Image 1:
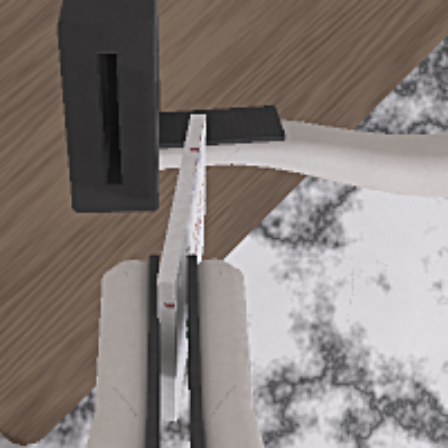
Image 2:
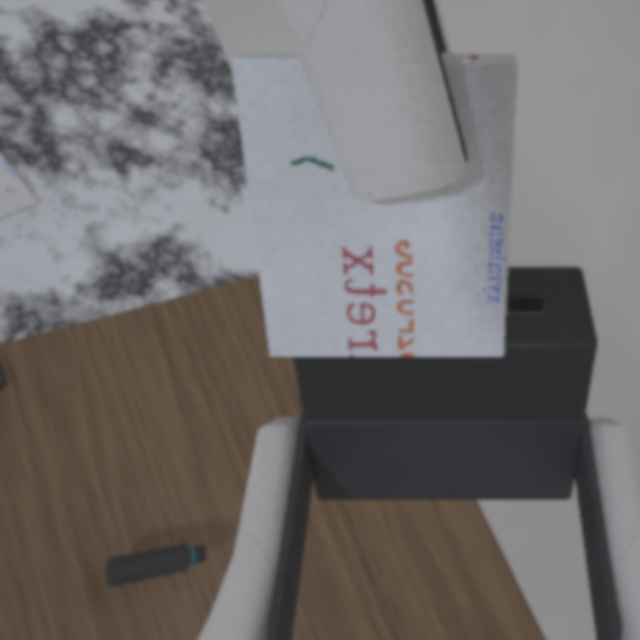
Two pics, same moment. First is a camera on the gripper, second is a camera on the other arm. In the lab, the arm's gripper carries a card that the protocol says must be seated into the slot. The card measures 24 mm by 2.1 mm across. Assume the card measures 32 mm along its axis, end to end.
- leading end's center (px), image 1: (197, 179)
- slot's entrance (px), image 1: (110, 124)
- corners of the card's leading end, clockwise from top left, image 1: (191, 112), (205, 113), (204, 240), (190, 239)
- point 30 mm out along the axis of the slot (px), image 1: (97, 271)
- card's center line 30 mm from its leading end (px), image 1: (169, 342)
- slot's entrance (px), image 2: (444, 302)
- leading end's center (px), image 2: (387, 351)
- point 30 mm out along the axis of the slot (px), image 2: (444, 86)
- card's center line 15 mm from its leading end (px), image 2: (382, 227)
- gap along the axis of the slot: 6.0 mm
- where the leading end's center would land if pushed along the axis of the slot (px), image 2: (389, 388)
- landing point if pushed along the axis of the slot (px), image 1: (196, 154)
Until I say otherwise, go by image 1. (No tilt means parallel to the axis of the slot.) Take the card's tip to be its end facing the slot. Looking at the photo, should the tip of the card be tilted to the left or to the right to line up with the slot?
To the left.
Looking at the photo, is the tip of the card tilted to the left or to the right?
To the right.
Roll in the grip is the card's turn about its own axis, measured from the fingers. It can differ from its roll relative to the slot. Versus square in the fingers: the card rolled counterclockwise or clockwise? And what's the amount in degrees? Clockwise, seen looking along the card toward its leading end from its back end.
0 degrees
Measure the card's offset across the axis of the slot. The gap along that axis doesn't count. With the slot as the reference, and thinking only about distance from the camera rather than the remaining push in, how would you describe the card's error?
Further from the camera than the target
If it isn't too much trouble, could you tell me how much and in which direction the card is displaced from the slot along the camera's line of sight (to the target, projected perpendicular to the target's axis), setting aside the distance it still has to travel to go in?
5.5 mm away from the camera
